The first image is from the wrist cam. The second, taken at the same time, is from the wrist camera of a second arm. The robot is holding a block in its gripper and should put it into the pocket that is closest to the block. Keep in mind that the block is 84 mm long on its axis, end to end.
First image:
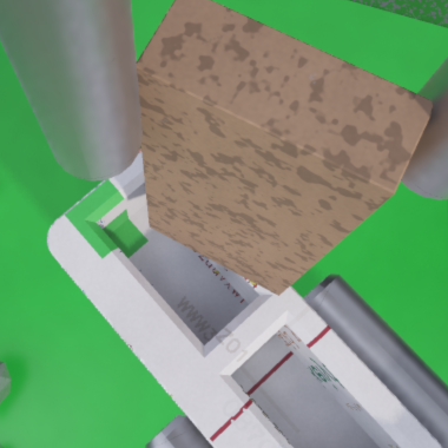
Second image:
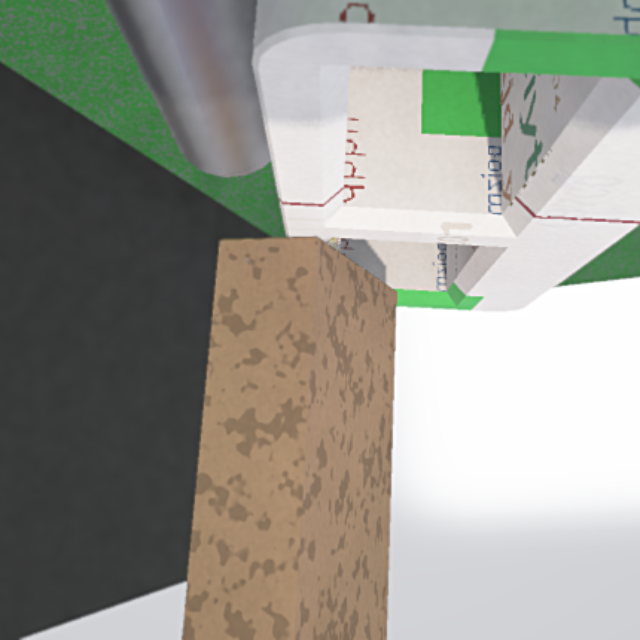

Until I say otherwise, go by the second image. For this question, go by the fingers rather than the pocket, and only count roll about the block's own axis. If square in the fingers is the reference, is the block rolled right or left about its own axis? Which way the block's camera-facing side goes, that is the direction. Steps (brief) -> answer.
Across its leading end, its midline runs from x=275, y=268 to x=362, y=266
Square in the fingers, that would run from x=286, y=272 to x=352, y=262
So it's rolled about 25° right
Answer: Right

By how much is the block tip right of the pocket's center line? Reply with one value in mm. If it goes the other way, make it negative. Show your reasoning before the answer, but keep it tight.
Leading end at x=318, y=267, pocket at x=401, y=277
Gap along the axis ≈ 0.1 mm
Pushed straight in, it lands at x=318, y=266
Its miss has a component of 83.4 px left
Scale that way ≈ 7.17 px/mm
Offset = 83.4 / 7.17 = 11.6 mm
Answer: -11.6

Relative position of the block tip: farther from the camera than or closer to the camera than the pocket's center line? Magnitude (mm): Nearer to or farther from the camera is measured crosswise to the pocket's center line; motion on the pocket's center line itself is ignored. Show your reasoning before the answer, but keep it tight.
Leading end at x=318, y=267, pocket at x=401, y=277
Gap along the axis ≈ 0.1 mm
Pushed straight in, it lands at x=318, y=266
Its miss has a component of 6.6 px closer to the camera
Scale that way ≈ 1.44 px/mm
Offset = 6.6 / 1.44 = 4.6 mm
Answer: 4.6 mm closer

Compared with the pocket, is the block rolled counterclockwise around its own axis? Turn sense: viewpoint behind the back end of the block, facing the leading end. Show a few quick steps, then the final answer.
Across its leading end, its midline runs from x=275, y=268 to x=362, y=266
Matched to the pocket, that would run from x=271, y=264 to x=365, y=270
So it's rolled about 20° counterclockwise
Answer: Yes
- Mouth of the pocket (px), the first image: x=176, y=256
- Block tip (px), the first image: x=225, y=237
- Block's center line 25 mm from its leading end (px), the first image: x=235, y=210
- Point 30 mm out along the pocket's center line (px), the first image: x=178, y=226
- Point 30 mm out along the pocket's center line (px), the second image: x=394, y=502
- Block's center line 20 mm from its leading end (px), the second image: x=309, y=417
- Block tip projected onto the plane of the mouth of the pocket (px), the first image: x=225, y=237
